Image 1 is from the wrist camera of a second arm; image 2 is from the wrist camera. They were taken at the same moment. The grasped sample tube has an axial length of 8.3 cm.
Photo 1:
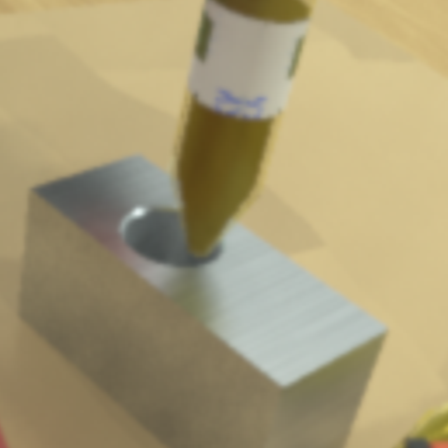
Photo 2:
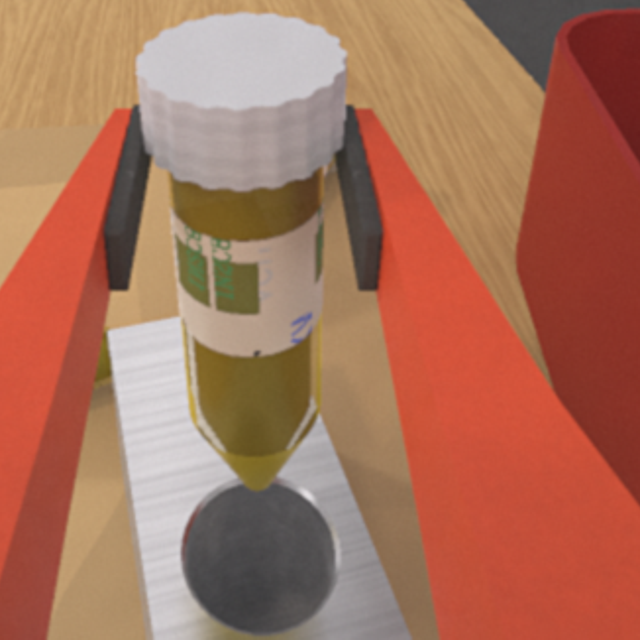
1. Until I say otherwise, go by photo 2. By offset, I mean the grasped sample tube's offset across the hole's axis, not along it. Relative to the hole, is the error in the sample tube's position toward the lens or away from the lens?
Away from the lens

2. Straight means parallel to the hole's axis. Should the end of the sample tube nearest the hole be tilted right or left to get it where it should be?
left

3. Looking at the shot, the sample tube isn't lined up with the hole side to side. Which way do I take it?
Right

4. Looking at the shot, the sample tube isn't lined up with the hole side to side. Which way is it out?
Left

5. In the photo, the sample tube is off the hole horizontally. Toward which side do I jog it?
The right side
